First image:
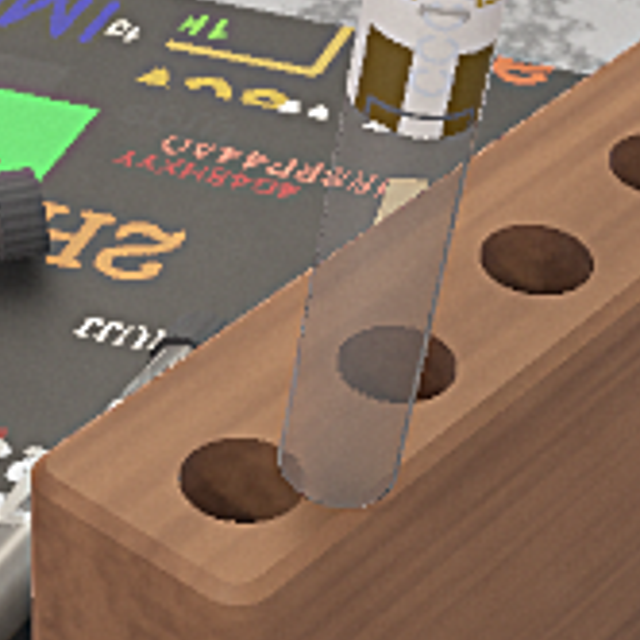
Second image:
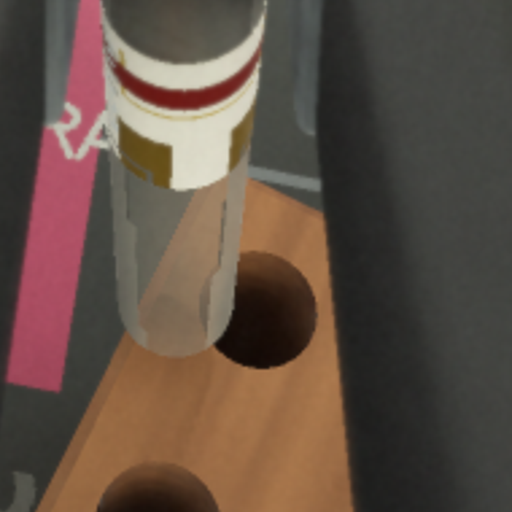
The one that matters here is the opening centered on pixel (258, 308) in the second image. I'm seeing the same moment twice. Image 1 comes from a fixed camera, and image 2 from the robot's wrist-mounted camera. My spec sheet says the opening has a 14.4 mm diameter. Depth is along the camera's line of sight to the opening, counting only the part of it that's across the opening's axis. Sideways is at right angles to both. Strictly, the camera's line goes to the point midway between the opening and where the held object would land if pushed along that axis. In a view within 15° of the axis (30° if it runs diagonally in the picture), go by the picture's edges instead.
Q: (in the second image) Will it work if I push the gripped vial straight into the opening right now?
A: No. Swing the gripped vial's rear end 5° right, pivoting on its tip. Move the gripped vial 9 mm right and 4 mm to the far side. Then guide it straight in.
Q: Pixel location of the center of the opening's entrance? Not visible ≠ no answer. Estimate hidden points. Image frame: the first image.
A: [242, 479]
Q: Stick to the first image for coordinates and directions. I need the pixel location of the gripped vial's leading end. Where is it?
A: [336, 470]
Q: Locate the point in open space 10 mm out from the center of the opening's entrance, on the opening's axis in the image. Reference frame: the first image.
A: [246, 411]
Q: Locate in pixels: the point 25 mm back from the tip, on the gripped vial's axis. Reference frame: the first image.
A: [372, 297]
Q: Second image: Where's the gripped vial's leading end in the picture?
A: [175, 302]
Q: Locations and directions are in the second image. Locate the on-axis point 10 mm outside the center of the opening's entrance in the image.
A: [270, 280]
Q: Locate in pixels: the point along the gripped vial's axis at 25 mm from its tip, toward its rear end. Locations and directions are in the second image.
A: [177, 224]
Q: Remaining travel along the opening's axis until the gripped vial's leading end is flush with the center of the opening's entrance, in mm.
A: 4 mm
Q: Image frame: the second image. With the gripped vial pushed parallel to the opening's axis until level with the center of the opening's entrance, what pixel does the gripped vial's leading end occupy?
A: [172, 312]
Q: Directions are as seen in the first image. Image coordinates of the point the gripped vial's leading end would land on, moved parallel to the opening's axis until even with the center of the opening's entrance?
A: [334, 494]
